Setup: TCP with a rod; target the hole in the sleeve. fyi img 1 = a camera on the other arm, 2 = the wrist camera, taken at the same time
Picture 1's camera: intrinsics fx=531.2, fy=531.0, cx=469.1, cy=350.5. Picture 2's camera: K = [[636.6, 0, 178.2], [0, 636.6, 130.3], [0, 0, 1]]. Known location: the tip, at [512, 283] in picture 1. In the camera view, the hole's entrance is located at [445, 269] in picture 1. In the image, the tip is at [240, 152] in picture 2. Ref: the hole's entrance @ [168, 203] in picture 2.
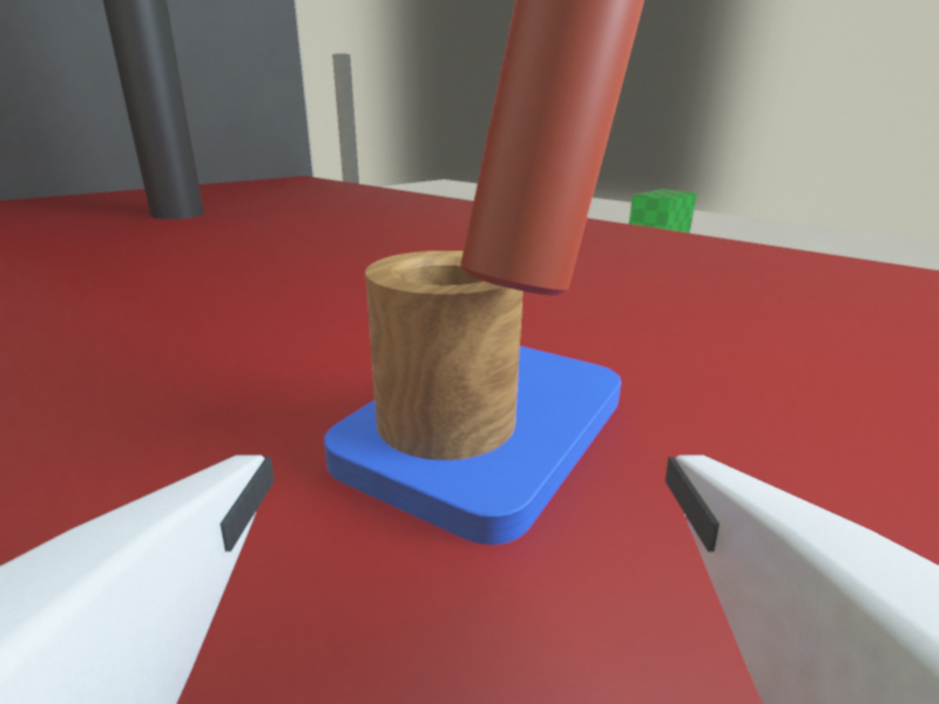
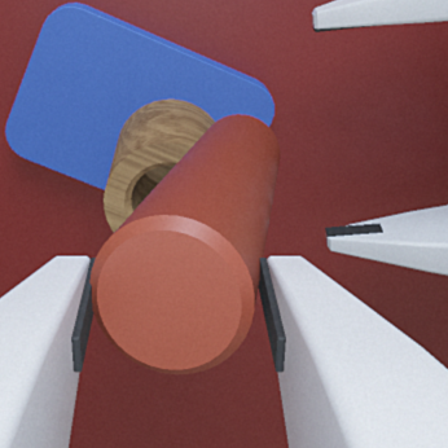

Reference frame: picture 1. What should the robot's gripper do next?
Tilt the rod's tail end 11° to the left and 10° toward the viewer, pivoting on its tip. Shift the rod 15.8 mm to the left and 23.3 mm away from the viewer. Then push it straight in.
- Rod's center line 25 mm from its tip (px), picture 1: [540, 163]
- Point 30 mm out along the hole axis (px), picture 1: [444, 144]
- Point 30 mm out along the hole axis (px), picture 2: [167, 253]
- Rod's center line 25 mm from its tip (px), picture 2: [230, 171]
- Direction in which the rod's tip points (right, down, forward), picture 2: [0.19, -0.16, 0.97]
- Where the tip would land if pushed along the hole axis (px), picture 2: [239, 148]
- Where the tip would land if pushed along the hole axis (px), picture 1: [511, 299]
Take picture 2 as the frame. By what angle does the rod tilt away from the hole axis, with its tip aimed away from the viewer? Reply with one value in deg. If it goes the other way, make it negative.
11
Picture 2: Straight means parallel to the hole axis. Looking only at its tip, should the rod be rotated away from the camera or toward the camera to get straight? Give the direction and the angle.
Toward the camera, 11°
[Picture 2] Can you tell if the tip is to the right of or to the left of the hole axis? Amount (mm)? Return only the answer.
Right, 22.9 mm
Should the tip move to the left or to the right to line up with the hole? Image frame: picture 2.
Left
